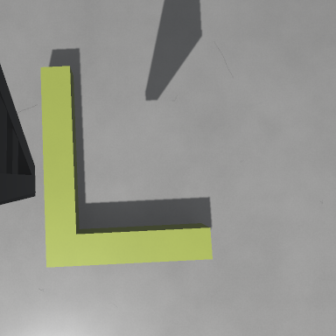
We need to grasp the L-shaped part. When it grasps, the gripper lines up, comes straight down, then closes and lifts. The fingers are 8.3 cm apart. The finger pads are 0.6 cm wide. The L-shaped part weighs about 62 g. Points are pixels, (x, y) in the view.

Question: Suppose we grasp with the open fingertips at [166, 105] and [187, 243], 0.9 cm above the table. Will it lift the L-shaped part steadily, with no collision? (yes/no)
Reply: no
